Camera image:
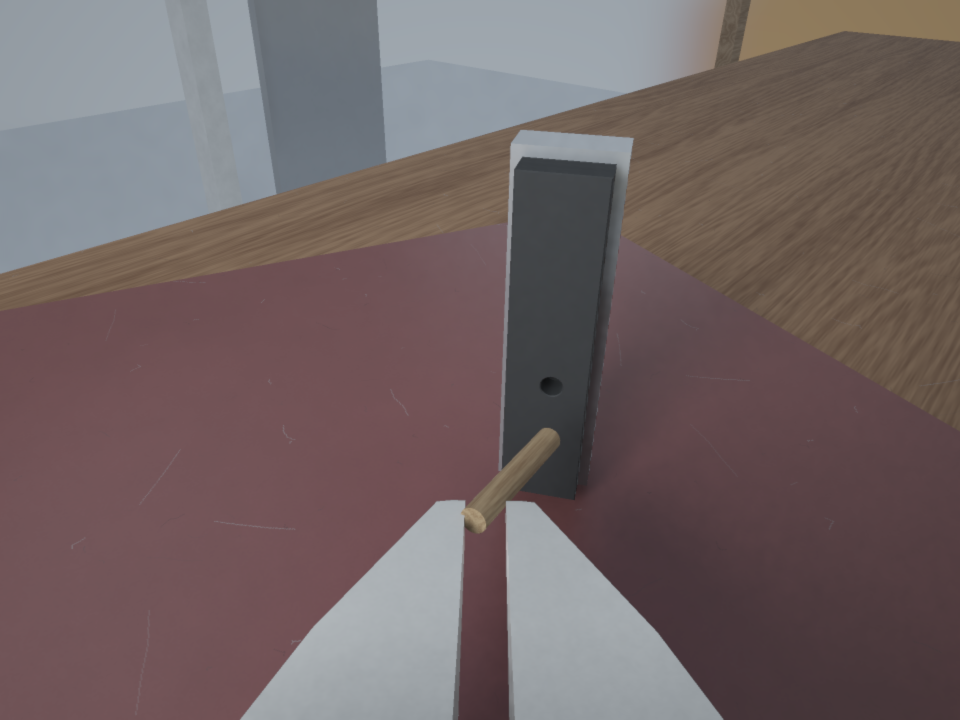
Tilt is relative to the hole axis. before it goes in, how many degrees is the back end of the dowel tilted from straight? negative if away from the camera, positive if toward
+6°

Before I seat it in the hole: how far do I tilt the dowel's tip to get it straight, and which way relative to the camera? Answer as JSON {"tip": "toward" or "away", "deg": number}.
{"tip": "toward", "deg": 6}

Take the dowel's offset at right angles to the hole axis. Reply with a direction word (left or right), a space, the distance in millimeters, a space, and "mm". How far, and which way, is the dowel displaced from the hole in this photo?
right 2.3 mm

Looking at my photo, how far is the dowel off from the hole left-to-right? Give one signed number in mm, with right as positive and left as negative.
+2.3 mm

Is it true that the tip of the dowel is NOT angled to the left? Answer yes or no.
yes

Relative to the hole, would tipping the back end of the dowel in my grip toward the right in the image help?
Yes

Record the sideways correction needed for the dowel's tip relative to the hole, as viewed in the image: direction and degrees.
Left, 17°

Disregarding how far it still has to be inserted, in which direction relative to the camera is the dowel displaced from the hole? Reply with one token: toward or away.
toward

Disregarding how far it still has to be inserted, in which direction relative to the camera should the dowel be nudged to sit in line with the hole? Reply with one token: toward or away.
away
